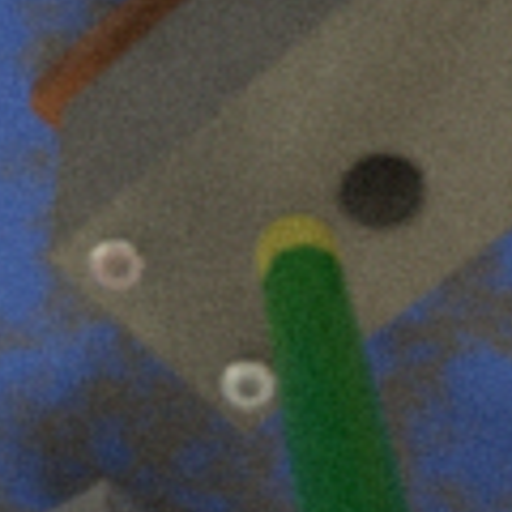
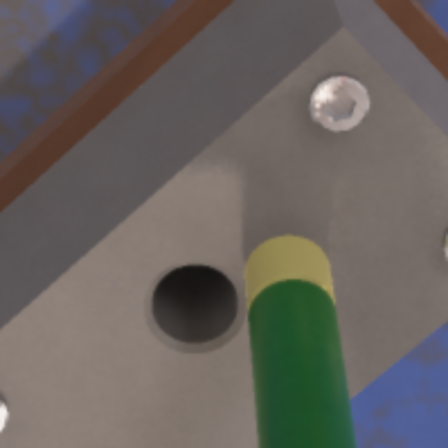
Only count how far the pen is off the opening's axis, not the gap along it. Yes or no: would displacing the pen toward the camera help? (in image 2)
No
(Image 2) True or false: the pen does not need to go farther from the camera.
False
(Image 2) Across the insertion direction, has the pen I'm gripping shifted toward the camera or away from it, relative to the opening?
It has shifted toward the camera.
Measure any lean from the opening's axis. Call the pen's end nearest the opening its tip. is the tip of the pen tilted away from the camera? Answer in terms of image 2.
no
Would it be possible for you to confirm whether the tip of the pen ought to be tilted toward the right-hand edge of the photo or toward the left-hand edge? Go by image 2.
It ought to be tilted toward the left-hand edge.
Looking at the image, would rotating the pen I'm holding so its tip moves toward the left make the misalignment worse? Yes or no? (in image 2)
No
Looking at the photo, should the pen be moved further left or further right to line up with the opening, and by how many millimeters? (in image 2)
Further left, 10.1 mm
